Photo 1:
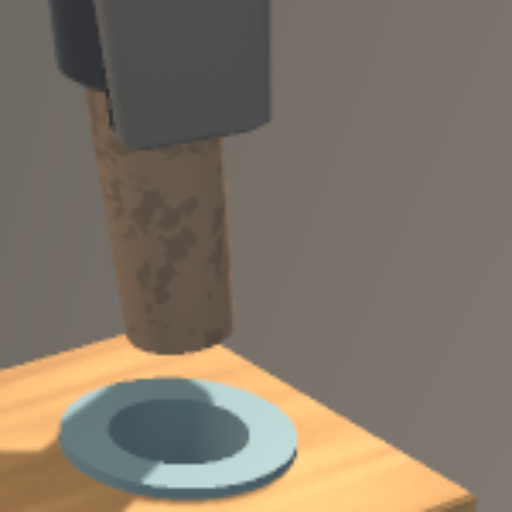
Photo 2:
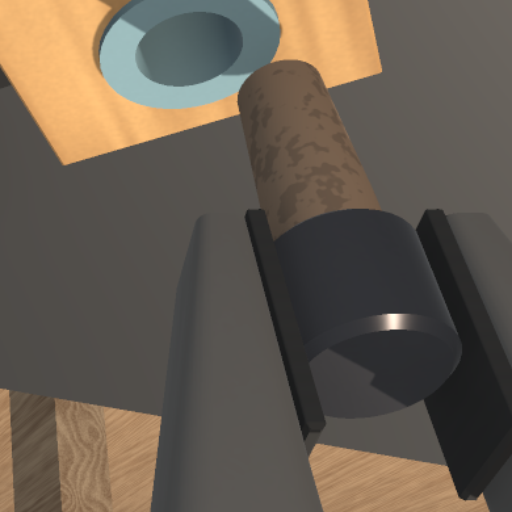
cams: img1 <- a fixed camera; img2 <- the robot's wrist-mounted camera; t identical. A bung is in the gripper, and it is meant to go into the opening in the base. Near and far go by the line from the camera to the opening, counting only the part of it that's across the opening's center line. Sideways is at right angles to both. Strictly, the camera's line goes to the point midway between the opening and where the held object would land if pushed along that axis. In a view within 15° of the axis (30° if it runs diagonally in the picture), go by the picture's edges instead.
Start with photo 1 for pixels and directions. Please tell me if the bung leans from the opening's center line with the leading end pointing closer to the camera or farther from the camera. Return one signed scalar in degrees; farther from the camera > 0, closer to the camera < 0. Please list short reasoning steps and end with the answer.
If it were straight, the bung would be seen about 64° from end-on
It's seen about 63° from end-on
Its rear end leans 64 - 63 = 1° closer to the camera, so its leading end points farther from the camera
So: 1

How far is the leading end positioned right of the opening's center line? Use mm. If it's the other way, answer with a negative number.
-0.4

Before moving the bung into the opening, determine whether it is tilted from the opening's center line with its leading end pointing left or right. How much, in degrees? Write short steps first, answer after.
Leading end at [180, 329]
10 mm back along its center line: [169, 229]
If it were straight, that would be at [187, 227]
The difference has a component of 18.0 px left
At about 11.33 px/mm, that's 18.0 / 11.33 = 1.6 mm
Its rear end leans asin(1.6 / 10) = 9° that way, so its leading end points right
So: 9° right

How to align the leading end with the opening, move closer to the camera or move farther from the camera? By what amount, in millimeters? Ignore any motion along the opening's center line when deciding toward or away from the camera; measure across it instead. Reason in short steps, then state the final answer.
Photo 1: leading end at [180, 329], opening at [179, 431]
Photo 2: leading end at [279, 93], opening at [188, 50]
Let g be the gap along the axis, d the offset away from photo 1's camera, and s the offset to the right in photo 1
s ≈ -0.4 mm
In photo 1 it looks 9.1 mm out along the axis: 0.89 g + 0.46 d = 9.1
In photo 2 it looks 9.3 mm across the axis (right is positive): 0.85 d - 0.53 s = 9.3
Solving: g = 4.7 mm, d = 10.7 mm
So: 10.7 mm closer

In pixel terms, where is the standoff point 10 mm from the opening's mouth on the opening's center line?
[185, 327]

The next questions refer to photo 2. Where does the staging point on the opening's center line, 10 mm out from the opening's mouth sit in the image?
[199, 116]

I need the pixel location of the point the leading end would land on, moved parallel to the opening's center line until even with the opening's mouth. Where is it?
[273, 63]

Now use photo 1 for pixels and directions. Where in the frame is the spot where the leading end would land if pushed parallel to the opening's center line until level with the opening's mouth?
[177, 376]
